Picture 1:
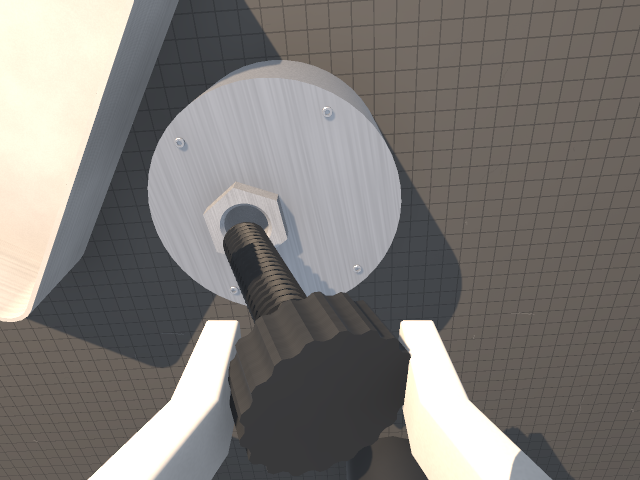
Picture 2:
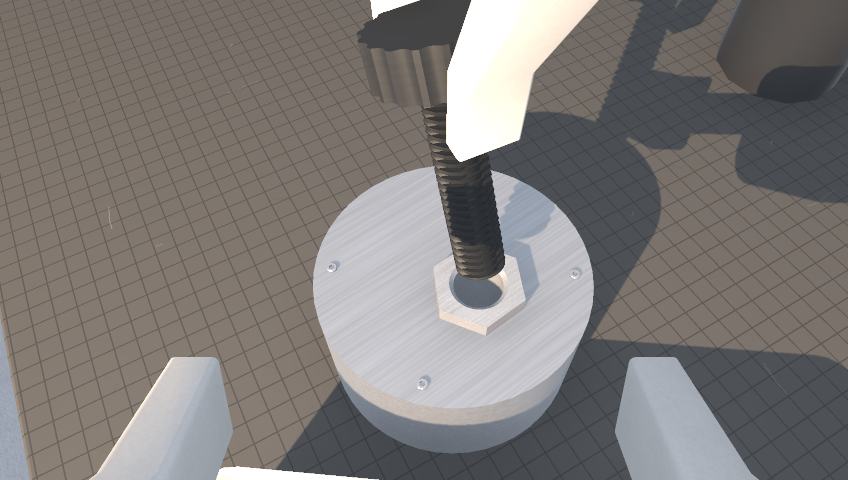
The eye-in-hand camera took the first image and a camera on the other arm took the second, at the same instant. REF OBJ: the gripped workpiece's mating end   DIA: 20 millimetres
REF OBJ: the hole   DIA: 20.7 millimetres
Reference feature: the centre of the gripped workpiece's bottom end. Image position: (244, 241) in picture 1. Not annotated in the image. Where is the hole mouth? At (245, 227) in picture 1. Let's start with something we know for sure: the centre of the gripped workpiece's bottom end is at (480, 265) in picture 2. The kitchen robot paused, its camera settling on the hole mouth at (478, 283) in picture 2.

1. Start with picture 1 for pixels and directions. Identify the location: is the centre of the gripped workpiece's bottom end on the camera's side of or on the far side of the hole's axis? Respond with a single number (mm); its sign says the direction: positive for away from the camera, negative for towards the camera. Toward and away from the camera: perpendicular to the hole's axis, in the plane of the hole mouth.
0.5
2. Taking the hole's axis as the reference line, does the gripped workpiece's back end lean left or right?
Right
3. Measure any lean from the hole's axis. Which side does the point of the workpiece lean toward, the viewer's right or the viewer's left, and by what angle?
The viewer's left, 20°
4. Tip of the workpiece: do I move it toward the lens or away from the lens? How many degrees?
Toward the lens, 9°
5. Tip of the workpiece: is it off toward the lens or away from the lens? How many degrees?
Away from the lens, 9°
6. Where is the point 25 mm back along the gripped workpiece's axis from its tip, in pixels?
(259, 268)
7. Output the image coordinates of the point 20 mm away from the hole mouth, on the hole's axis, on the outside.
(239, 248)
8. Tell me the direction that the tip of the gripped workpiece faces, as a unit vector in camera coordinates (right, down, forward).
[-0.37, -0.43, 0.82]
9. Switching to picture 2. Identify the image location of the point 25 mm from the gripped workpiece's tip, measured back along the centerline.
(471, 213)
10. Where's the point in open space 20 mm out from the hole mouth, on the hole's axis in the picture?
(481, 257)
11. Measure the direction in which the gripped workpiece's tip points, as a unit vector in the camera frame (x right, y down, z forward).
[0.20, 0.78, 0.59]
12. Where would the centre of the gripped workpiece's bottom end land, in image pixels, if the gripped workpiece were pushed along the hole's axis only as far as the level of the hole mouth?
(479, 280)
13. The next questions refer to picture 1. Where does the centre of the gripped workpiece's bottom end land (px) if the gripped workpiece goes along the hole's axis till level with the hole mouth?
(248, 228)
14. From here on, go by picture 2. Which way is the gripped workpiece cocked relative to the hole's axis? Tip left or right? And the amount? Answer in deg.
13° right
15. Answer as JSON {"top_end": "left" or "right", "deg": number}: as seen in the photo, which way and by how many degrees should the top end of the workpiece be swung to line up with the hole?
{"top_end": "right", "deg": 13}
